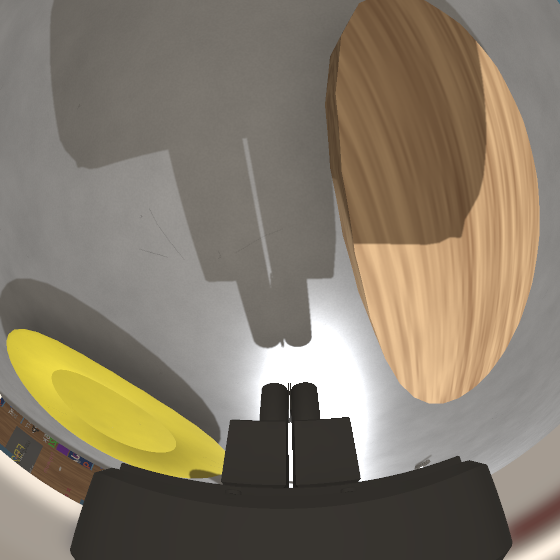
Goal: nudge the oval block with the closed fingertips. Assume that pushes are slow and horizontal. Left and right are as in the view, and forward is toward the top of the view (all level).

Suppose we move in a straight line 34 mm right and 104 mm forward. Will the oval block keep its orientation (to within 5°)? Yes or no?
No
